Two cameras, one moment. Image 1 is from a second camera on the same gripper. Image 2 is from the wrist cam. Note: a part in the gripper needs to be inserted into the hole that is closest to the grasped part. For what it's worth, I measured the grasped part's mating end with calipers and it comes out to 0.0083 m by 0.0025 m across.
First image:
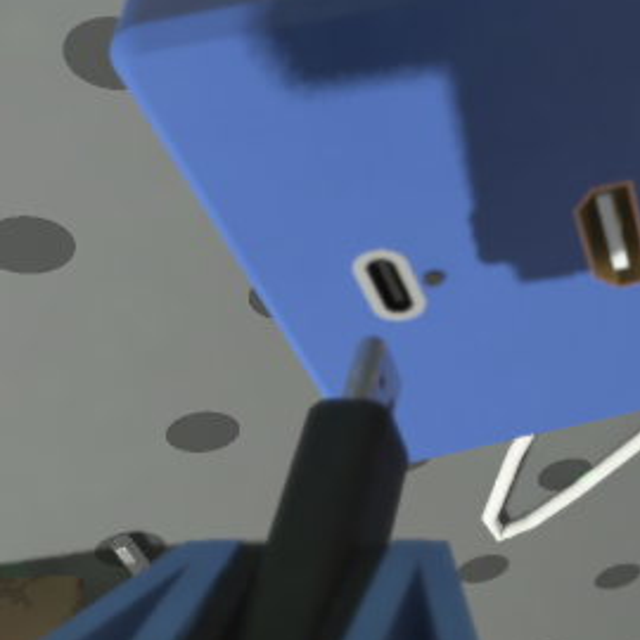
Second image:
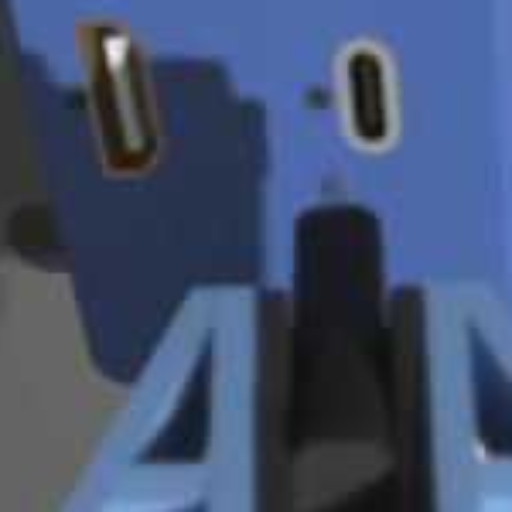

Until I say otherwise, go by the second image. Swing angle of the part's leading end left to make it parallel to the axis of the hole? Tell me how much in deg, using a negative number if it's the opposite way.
-11
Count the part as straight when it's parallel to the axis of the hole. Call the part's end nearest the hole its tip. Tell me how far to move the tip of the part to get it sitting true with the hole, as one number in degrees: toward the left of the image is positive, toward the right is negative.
-11°
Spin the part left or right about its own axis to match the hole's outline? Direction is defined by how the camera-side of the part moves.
left
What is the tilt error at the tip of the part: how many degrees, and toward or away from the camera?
4° away from the camera
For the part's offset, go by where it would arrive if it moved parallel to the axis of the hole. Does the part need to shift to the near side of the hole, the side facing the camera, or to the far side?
near
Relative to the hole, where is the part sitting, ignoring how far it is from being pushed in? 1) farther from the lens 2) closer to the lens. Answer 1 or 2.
1
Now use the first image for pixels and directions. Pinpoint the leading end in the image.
[381, 361]
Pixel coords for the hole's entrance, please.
[390, 286]
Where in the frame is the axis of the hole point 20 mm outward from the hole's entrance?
[384, 463]
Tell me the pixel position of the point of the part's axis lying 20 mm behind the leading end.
[319, 581]
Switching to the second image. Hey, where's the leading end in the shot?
[337, 213]
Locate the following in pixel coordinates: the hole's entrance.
[367, 97]
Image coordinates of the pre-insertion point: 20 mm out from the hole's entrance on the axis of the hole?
[321, 223]
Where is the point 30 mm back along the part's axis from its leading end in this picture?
[342, 449]
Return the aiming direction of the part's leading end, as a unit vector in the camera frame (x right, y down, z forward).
[0.04, -0.62, 0.78]
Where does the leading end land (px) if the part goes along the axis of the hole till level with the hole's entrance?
[363, 138]
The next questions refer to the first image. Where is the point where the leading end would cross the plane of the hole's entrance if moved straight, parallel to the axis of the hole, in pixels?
[385, 259]
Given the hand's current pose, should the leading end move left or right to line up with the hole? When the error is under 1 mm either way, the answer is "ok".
ok
